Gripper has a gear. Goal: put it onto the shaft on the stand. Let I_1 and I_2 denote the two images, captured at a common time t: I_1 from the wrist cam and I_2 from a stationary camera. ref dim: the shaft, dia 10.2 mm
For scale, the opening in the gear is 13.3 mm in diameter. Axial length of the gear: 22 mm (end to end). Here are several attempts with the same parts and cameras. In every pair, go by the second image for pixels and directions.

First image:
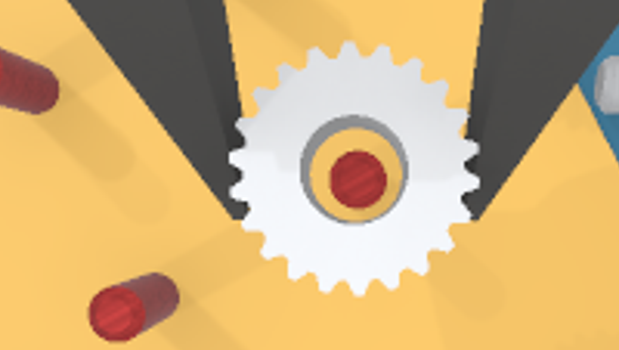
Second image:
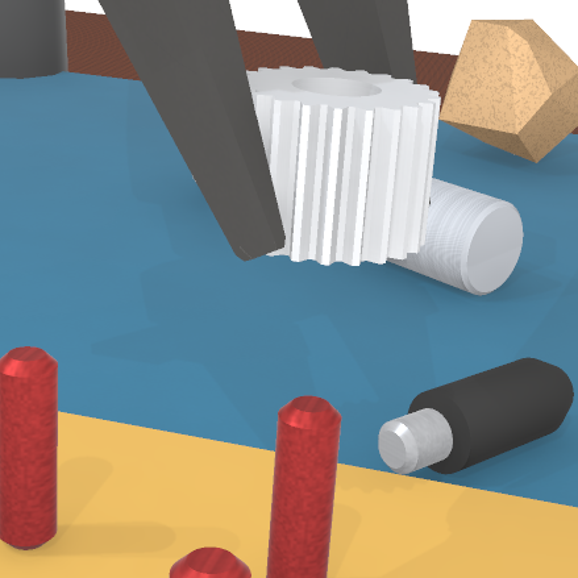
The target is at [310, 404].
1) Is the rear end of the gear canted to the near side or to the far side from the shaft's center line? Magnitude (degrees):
0.0°

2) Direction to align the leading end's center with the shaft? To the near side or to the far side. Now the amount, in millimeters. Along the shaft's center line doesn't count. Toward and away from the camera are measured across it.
0.0 mm

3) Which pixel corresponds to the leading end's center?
[324, 232]

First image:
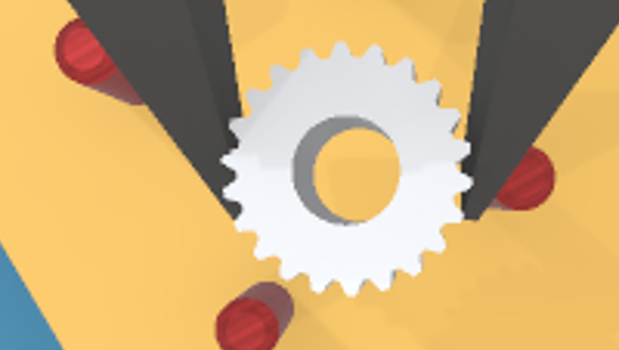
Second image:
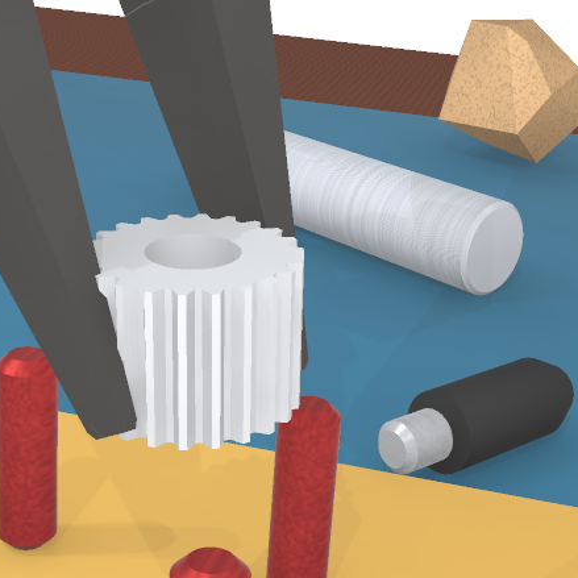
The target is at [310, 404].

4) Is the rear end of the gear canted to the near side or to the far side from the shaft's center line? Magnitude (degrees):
2.7° to the near side

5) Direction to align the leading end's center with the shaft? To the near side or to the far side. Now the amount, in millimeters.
18.0 mm to the far side

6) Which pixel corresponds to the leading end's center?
[193, 396]

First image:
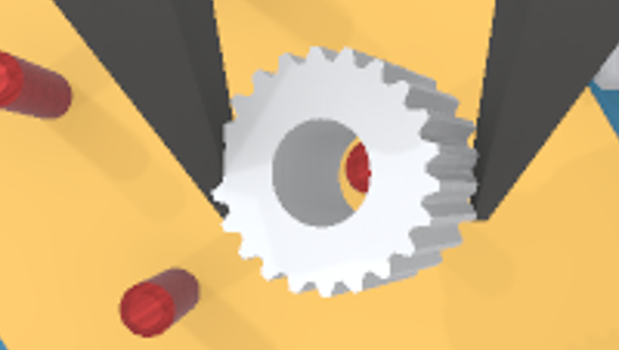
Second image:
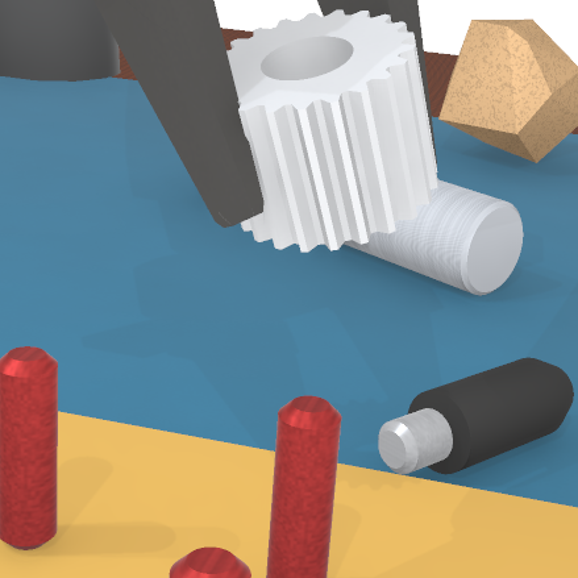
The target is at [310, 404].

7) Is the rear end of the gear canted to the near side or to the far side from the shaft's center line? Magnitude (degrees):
16.0° to the near side

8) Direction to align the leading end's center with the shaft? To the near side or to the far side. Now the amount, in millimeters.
1.3 mm to the far side

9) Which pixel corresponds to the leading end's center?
[337, 193]

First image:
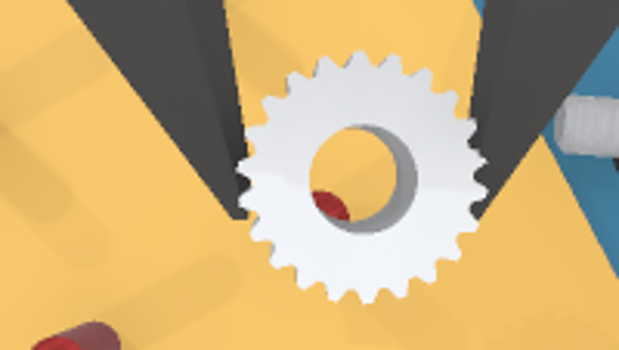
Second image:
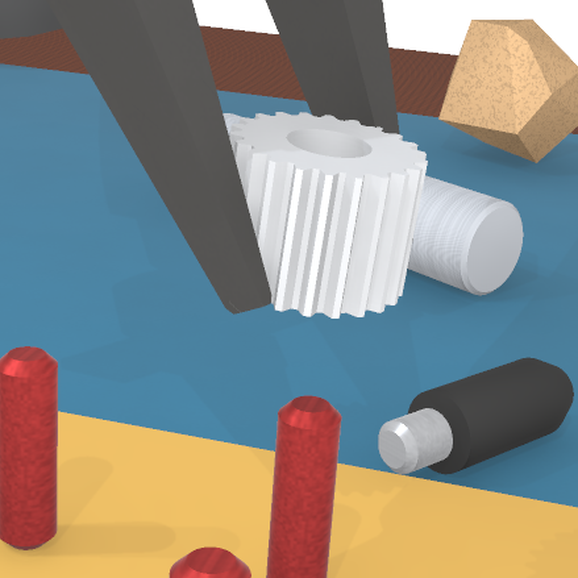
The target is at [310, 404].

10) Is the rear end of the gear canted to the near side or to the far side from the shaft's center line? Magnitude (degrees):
3.6° to the near side

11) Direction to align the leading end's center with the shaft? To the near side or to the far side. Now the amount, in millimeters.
7.0 mm to the near side

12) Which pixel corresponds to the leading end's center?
[308, 276]

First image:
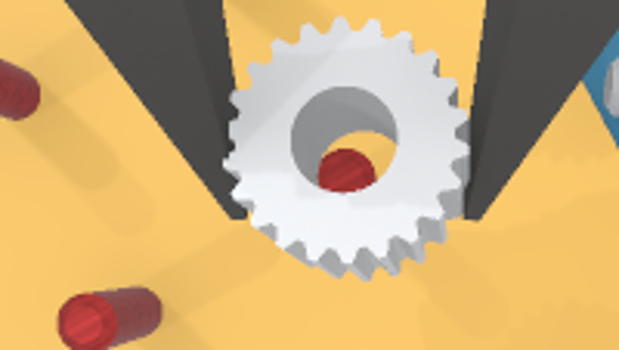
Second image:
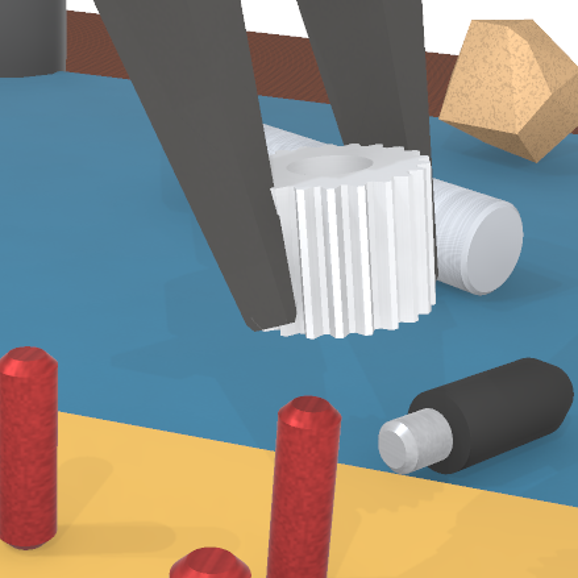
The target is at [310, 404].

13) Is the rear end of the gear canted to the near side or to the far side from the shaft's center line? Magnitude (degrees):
1.6° to the far side

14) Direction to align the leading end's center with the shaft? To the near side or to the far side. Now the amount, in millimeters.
2.1 mm to the near side

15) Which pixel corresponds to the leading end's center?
[338, 304]
